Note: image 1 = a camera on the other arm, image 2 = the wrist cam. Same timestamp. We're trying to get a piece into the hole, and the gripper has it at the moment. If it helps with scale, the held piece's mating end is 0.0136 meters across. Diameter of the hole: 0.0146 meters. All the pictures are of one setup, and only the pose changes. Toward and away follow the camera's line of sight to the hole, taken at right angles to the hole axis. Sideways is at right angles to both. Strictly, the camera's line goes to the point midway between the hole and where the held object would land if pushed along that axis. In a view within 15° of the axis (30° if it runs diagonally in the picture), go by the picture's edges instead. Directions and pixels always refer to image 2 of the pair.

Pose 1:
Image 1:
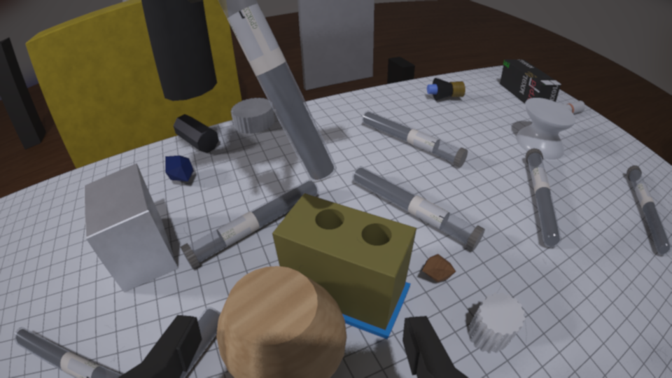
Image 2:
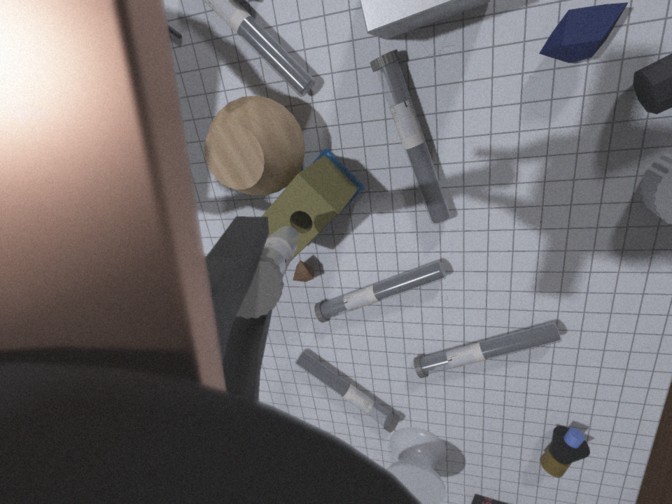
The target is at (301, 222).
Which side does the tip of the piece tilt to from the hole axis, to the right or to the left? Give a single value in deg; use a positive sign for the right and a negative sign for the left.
-0.7

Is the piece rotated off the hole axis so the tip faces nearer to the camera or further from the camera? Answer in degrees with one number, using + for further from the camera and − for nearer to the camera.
25.1

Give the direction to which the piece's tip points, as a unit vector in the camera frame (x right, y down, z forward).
[-0.04, -0.15, 0.99]

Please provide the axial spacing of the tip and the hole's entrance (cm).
2.7 cm

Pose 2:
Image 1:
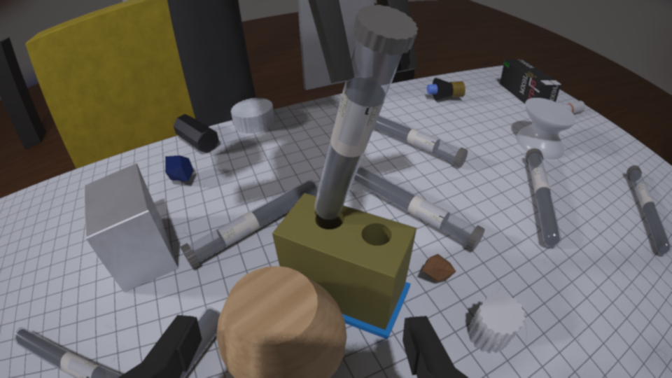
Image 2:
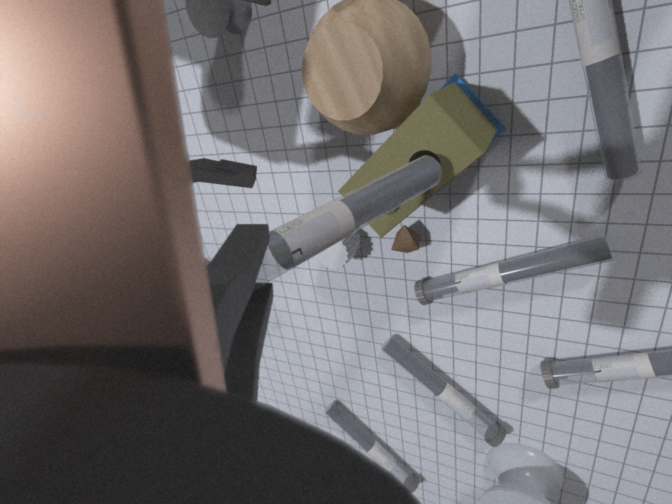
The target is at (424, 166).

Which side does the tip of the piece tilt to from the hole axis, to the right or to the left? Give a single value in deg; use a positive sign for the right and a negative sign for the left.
20.3

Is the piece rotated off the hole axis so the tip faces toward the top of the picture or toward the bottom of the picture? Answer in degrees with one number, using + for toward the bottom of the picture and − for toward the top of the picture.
-6.0

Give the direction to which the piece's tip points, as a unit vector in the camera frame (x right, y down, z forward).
[0.72, -0.43, 0.54]

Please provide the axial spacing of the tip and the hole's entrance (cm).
0.4 cm

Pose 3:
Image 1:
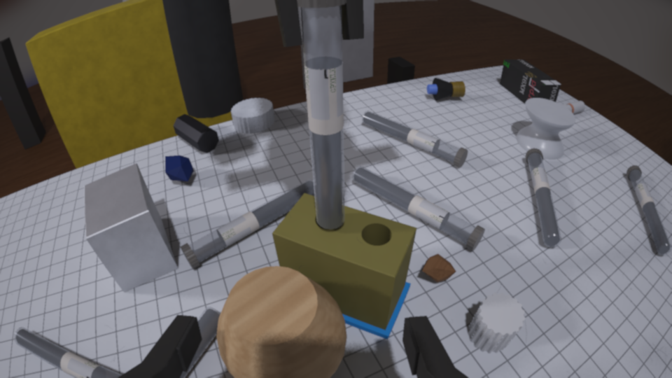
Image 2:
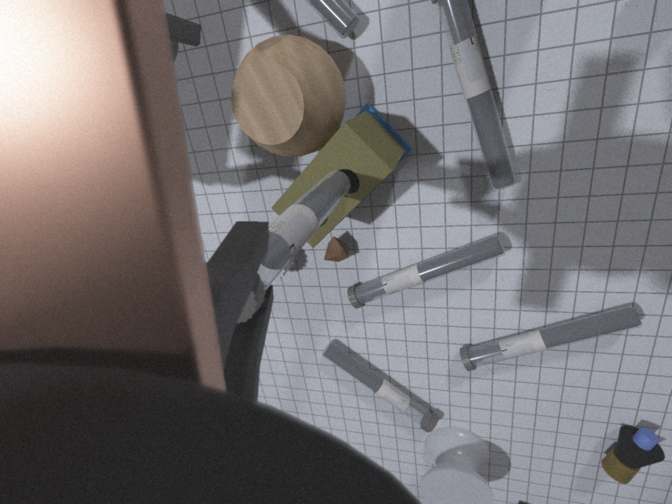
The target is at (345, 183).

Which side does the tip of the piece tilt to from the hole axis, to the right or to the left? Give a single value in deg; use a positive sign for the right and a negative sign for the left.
0.0

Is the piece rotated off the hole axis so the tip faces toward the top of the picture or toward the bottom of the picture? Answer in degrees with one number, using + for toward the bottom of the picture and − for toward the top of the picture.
0.0

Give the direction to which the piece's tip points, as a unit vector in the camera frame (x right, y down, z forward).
[0.27, -0.43, 0.86]

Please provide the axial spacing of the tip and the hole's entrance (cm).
0.2 cm

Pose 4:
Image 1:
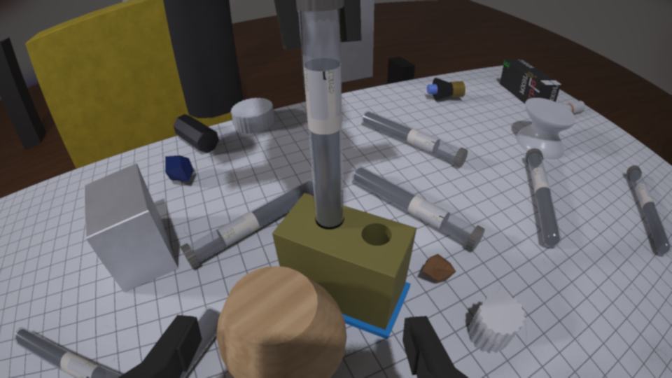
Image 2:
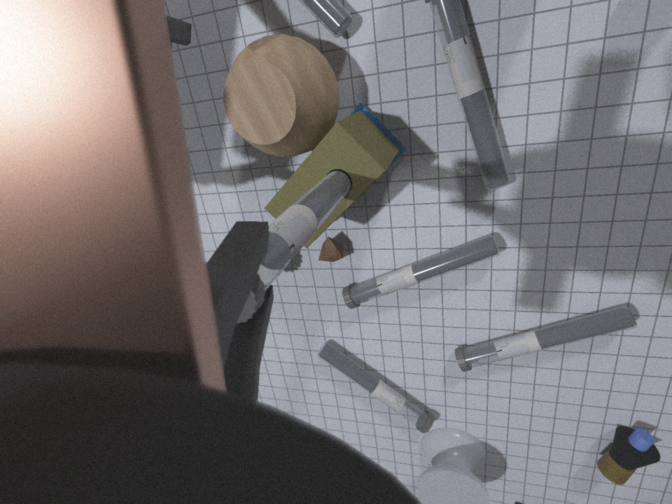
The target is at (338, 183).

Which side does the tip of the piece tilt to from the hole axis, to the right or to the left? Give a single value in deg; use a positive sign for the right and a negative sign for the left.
0.0

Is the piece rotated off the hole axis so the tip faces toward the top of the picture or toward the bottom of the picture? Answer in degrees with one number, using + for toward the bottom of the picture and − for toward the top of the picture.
0.1

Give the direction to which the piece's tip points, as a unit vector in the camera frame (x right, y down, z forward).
[0.27, -0.43, 0.86]

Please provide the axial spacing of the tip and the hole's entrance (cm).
0.1 cm

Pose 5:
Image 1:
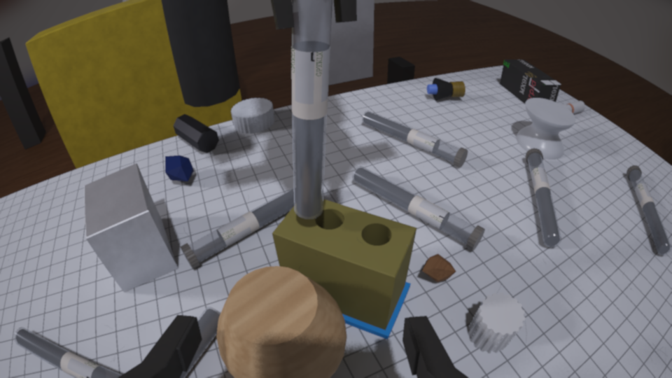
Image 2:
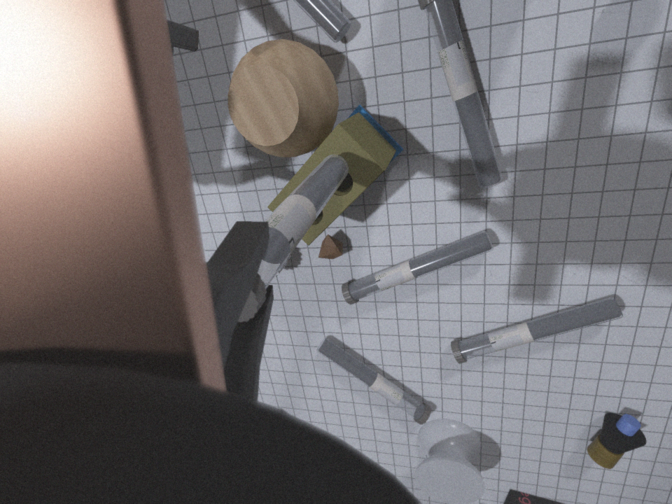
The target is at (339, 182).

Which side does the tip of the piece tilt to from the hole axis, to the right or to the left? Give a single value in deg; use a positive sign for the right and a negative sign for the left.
0.7

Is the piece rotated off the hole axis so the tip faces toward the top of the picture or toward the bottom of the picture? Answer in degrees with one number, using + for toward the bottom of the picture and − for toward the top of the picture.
-4.4

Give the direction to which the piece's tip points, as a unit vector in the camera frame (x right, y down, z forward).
[0.26, -0.50, 0.83]

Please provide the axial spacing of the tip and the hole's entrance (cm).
0.9 cm

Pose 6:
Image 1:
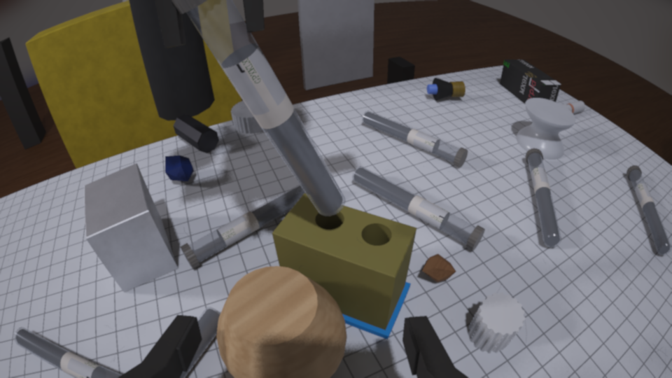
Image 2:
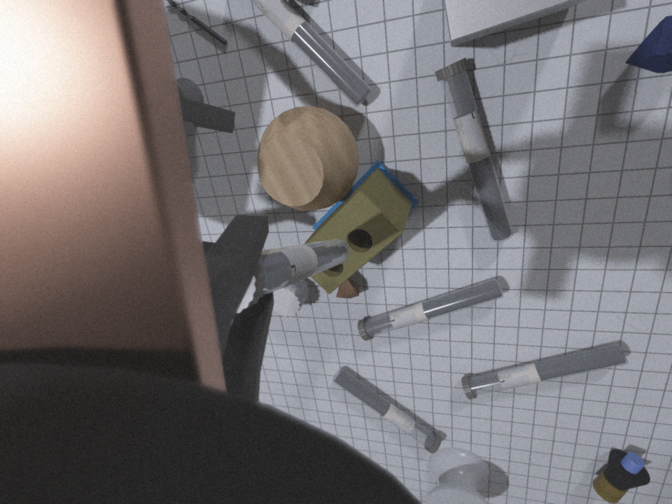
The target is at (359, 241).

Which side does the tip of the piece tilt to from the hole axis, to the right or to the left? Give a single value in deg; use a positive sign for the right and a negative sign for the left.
10.1

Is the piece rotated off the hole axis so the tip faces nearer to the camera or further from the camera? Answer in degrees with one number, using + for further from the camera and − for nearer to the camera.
18.7

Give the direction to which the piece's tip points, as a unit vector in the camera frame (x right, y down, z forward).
[0.27, -0.08, 0.96]

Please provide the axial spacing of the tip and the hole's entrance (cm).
1.7 cm
